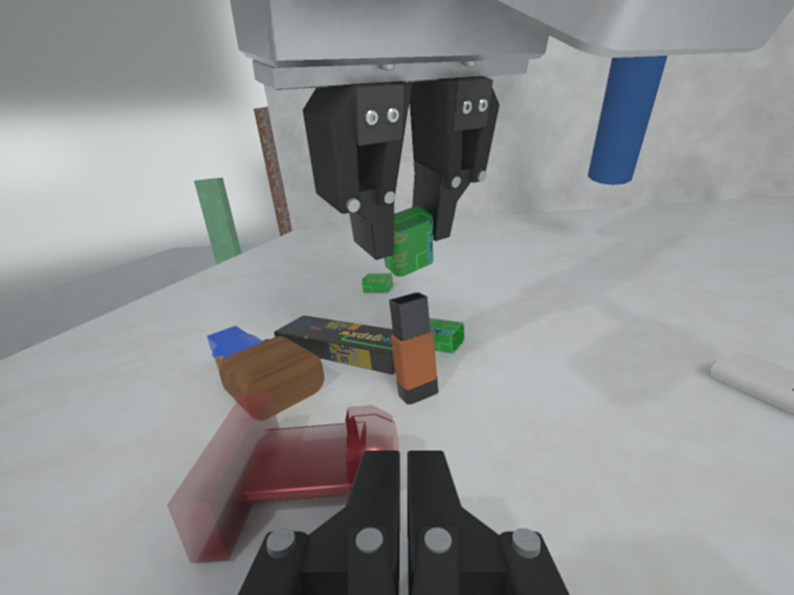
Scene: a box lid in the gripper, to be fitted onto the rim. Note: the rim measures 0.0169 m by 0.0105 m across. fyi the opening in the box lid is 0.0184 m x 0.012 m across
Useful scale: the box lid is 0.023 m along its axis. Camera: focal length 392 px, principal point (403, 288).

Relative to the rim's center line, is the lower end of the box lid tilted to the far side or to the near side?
far side
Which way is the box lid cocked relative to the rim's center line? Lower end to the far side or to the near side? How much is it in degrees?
far side, 21°
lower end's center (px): (409, 263)
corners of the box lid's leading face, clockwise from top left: (382, 263), (419, 248), (436, 262), (398, 279)
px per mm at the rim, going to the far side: 0.7
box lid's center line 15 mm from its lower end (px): (407, 235)
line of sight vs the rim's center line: 69°
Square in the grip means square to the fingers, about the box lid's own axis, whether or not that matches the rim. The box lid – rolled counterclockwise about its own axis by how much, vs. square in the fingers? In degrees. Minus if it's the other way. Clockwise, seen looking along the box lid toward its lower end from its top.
-3
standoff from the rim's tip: 17.2 mm
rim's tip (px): (408, 298)
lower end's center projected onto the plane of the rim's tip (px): (412, 297)
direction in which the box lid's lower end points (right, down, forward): [0.08, 0.76, 0.64]
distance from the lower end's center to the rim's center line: 2.5 mm
